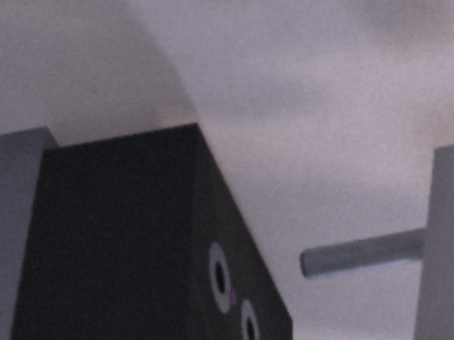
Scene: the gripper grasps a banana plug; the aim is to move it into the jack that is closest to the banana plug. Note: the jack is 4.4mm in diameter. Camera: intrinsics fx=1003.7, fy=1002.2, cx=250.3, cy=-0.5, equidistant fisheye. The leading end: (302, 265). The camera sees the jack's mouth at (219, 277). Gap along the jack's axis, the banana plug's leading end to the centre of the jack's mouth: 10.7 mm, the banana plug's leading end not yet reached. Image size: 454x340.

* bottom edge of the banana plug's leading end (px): (304, 276)
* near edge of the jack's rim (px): (215, 278)
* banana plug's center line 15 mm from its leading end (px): (421, 244)
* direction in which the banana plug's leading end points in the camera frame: [-0.96, 0.21, 0.18]
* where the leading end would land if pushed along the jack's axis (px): (219, 278)
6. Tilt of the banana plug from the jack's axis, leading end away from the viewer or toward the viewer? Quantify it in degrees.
0°
